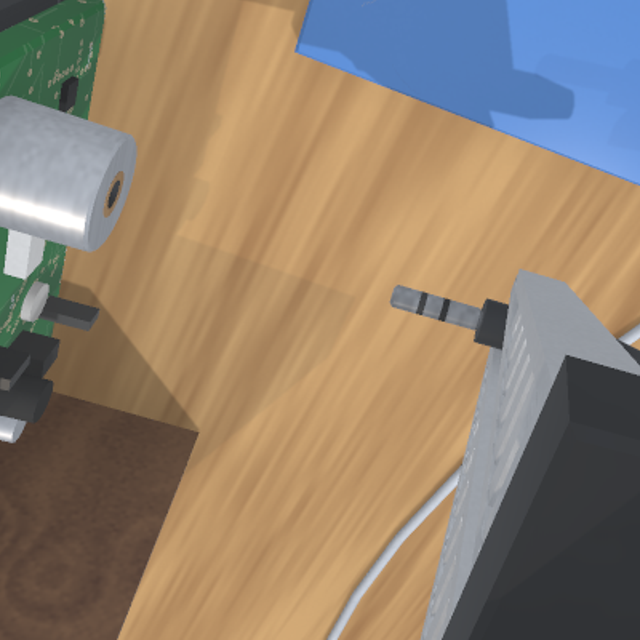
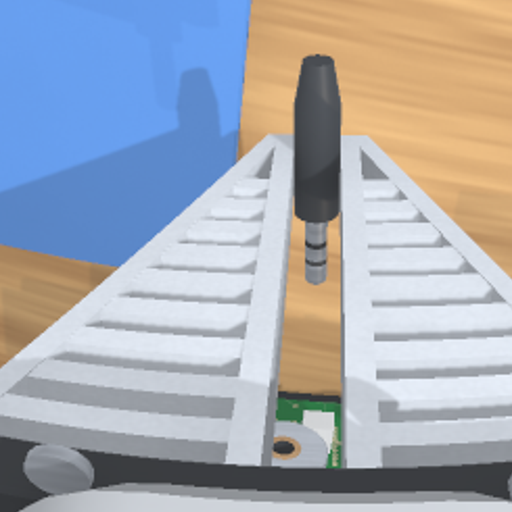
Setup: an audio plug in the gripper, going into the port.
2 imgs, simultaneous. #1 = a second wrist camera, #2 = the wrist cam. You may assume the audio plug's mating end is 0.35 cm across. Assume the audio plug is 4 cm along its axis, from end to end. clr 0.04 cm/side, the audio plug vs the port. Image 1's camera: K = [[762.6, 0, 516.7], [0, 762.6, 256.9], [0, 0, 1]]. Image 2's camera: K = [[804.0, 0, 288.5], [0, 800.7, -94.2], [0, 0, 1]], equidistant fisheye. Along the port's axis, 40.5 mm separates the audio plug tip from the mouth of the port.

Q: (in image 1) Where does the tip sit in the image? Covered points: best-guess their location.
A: (391, 294)
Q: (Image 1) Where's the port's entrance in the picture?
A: (113, 194)
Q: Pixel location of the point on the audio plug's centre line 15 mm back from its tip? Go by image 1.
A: (486, 322)
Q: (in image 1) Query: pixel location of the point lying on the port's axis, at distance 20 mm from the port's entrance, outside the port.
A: (259, 239)
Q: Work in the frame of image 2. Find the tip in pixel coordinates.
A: (315, 280)
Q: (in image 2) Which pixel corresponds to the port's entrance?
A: (283, 447)
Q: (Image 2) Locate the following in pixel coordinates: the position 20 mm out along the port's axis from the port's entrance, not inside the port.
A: (293, 370)
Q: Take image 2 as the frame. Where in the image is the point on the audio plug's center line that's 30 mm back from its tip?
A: (317, 121)
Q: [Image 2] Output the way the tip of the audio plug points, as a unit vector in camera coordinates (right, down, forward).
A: [0.00, 0.98, 0.19]
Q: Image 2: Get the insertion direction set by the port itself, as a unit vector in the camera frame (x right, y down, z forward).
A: [-0.09, 0.99, 0.09]
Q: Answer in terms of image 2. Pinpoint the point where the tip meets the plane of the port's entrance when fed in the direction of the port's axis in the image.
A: (292, 452)
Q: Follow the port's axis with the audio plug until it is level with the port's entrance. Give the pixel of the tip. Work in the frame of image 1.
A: (108, 208)
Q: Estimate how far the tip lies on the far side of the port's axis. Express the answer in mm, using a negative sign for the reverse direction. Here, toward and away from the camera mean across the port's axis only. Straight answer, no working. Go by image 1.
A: 0
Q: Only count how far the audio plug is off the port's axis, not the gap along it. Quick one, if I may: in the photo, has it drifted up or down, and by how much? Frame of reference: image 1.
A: Down, 2 mm
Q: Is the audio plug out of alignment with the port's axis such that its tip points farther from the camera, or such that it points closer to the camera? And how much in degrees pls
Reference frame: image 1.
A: farther, 8 degrees
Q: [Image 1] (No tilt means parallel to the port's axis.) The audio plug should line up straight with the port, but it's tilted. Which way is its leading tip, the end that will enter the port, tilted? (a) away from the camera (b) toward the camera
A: a
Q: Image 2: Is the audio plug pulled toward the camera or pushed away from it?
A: pulled
